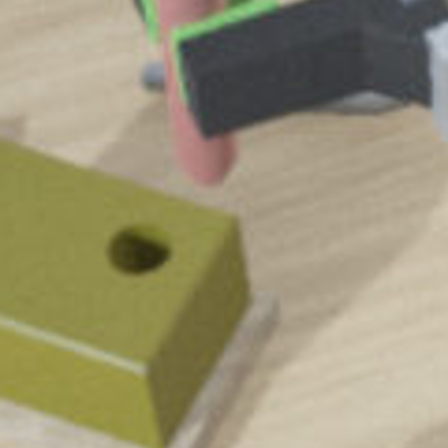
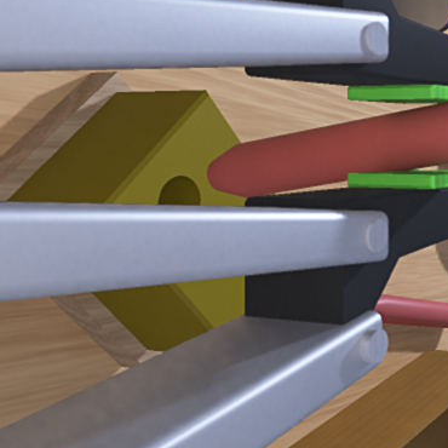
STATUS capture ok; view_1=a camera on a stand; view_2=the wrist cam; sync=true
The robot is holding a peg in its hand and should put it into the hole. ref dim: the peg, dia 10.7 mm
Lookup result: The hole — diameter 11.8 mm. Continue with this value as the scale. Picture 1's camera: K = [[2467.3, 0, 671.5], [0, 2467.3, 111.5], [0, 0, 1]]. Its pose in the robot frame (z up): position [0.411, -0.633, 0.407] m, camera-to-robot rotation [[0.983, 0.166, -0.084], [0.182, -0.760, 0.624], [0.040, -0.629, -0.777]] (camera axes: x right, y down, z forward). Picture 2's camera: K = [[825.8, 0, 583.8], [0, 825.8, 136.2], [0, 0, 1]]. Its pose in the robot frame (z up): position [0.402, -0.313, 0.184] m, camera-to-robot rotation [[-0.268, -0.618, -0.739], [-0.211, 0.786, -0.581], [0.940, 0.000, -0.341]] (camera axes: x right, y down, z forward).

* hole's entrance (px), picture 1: (139, 249)
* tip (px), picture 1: (208, 171)
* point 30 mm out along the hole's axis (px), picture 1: (117, 147)
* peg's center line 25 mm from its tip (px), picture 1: (201, 98)
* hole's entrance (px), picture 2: (180, 202)
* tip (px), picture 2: (219, 175)
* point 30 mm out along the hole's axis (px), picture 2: (290, 206)
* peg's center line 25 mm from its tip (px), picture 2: (324, 155)
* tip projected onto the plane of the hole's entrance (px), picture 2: (128, 173)
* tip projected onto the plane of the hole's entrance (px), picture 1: (222, 250)

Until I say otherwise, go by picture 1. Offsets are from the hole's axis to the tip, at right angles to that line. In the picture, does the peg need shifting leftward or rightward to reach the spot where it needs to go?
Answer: It needs shifting leftward.

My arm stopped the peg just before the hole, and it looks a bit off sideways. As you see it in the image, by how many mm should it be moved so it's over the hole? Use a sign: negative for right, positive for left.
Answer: +14.5 mm

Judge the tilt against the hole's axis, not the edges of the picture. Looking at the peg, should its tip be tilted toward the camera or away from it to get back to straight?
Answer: toward

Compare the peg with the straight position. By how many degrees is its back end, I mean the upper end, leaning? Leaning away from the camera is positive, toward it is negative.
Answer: -9°

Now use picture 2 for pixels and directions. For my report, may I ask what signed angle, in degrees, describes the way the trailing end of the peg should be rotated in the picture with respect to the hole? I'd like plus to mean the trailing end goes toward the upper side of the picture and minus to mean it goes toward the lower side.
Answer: -9°
